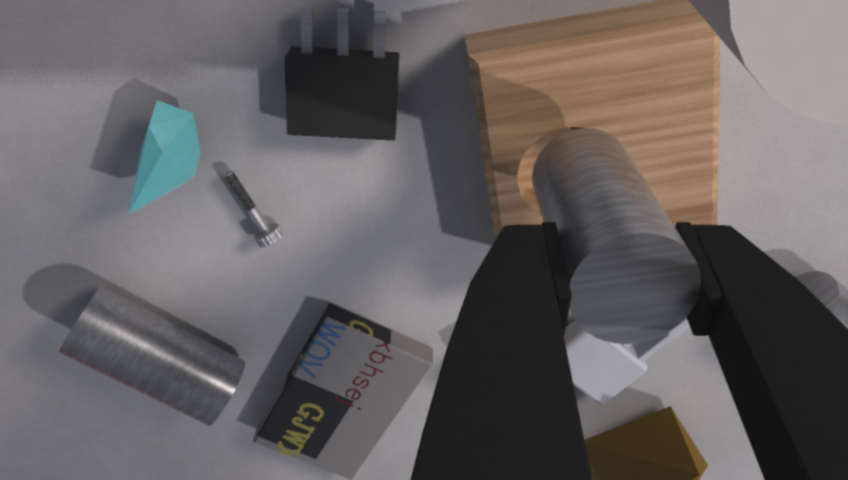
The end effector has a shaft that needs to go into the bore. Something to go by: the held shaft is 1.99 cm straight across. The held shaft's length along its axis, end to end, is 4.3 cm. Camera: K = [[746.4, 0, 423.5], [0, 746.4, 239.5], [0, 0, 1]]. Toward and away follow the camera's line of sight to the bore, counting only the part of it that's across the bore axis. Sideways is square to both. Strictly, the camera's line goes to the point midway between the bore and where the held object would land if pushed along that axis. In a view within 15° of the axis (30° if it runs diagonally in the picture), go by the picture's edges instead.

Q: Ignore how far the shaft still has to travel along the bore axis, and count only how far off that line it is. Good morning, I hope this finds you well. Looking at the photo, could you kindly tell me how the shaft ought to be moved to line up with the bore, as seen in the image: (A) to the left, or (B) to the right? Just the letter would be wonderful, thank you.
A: A
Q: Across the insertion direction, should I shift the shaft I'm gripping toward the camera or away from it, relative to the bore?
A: I should shift it away from the camera.
